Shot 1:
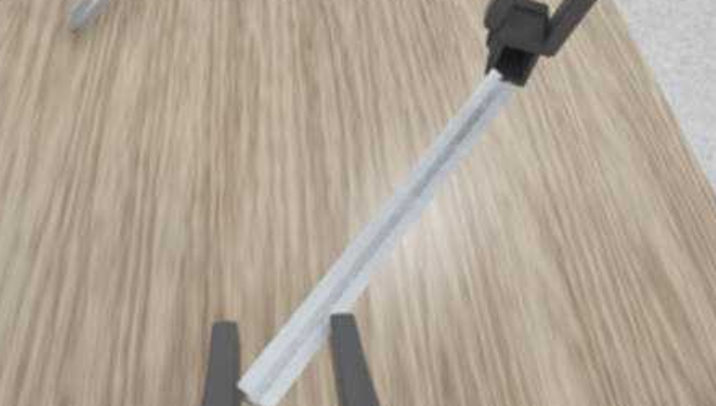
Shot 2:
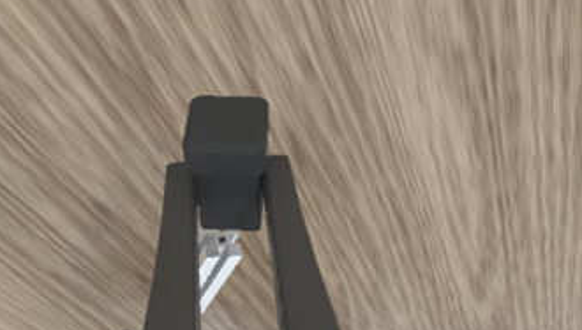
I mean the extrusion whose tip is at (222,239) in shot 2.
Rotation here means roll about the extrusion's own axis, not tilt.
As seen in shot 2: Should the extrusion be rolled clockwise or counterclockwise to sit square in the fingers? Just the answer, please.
Clockwise
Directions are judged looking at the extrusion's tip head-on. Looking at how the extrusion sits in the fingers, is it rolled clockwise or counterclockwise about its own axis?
Counterclockwise
